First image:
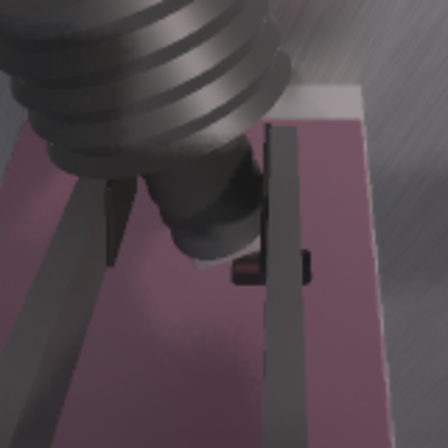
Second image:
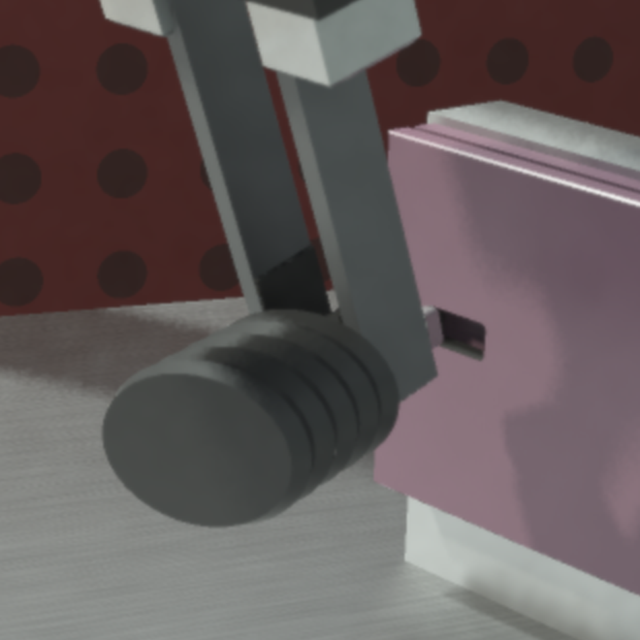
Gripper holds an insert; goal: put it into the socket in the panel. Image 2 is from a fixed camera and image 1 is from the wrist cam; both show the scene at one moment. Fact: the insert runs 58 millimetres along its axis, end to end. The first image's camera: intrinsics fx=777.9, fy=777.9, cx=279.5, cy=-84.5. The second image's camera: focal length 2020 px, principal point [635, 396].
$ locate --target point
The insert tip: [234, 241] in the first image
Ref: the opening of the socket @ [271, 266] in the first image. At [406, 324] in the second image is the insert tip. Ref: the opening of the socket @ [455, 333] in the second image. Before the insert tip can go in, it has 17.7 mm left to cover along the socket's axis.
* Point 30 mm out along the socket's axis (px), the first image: [266, 157]
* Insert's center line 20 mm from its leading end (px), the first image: [194, 155]
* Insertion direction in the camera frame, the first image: [0.02, 0.83, 0.56]
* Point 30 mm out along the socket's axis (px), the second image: [328, 368]
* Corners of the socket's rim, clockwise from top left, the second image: [426, 303], [486, 324], [483, 362], [424, 340]
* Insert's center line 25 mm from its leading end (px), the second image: [322, 374]
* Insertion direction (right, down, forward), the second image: [0.62, -0.22, 0.75]
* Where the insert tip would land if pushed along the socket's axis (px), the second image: [479, 305]
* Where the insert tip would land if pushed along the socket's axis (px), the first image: [239, 302]

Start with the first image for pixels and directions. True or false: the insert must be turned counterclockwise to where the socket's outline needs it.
False

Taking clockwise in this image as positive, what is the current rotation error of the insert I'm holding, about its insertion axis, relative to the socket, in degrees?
-11.8°

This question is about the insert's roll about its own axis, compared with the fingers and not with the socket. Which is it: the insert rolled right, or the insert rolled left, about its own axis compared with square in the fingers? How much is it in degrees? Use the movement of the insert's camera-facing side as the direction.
11.0° right

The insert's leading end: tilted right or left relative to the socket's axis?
Right

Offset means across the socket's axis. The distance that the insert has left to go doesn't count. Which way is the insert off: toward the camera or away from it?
Toward the camera, 5.9 mm.

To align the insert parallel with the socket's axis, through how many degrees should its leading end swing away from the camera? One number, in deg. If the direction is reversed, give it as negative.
5.4

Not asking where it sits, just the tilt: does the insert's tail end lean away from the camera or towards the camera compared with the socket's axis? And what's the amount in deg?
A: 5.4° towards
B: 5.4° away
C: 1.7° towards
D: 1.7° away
B
